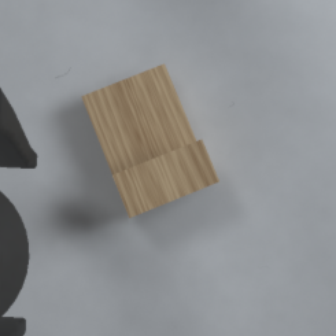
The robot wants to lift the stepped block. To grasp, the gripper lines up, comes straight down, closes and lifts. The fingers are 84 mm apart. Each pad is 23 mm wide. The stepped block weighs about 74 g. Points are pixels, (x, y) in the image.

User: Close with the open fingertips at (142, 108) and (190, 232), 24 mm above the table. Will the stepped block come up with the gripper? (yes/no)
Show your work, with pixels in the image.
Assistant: Way in: clear.
The fingers overlap it by 17 mm from their tips.
Width at the pads: 27 mm
Once gripped, the pads press on it head-on.
Weight: about 74 g
Center of mass: (152, 152), 21 mm horizontally from the middle of where it's gripped
The pads can hold that.
Answer: yes
